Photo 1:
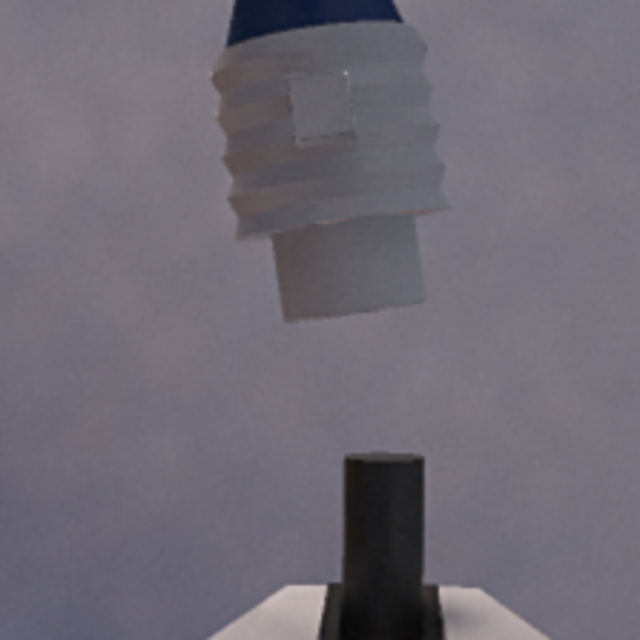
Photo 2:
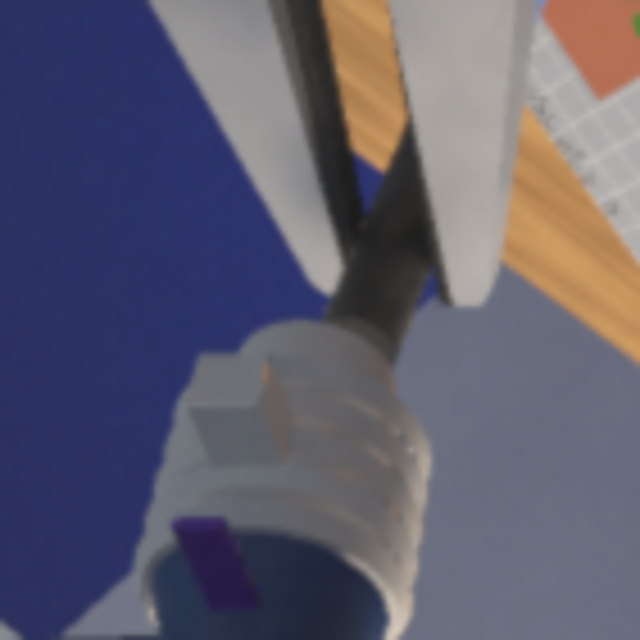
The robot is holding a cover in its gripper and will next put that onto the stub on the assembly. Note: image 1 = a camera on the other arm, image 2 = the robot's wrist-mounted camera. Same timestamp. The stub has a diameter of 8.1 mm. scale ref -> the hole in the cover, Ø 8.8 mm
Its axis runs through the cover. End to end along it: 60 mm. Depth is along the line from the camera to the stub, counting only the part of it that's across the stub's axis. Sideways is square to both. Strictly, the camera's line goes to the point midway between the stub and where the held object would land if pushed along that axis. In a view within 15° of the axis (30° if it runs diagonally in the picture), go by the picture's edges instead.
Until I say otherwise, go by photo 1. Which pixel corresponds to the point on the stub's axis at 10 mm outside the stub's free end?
(385, 355)

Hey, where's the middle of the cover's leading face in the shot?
(355, 312)

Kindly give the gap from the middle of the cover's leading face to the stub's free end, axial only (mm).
14.2 mm

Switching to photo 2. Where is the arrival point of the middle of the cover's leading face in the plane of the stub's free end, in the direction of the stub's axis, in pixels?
(362, 272)

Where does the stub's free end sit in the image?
(356, 348)

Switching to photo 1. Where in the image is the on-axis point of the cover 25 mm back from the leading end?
(317, 53)

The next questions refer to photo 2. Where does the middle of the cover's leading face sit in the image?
(318, 378)

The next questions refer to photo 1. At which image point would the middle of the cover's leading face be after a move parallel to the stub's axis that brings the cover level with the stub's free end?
(353, 466)

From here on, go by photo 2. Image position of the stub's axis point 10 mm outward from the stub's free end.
(327, 420)

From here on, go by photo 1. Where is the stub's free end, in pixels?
(384, 456)

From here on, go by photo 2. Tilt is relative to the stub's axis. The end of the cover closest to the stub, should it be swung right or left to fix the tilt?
It should be swung right.

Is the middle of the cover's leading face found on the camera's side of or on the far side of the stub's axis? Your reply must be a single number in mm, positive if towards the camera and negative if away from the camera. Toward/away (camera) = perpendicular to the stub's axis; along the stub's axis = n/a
9.9

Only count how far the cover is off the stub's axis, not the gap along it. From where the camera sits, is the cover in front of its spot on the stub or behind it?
in front

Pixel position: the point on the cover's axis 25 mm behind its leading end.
(274, 599)

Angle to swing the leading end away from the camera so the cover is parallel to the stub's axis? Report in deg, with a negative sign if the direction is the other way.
-5

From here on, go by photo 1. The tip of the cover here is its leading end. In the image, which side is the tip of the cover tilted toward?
Right

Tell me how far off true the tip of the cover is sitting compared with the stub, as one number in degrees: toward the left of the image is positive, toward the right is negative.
-9°
